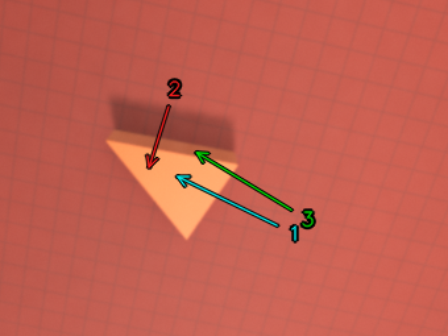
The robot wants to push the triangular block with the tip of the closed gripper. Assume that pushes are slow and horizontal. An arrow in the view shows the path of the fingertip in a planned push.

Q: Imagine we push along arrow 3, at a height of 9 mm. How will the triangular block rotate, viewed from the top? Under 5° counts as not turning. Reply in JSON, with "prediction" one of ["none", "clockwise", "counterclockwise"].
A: {"prediction": "counterclockwise"}
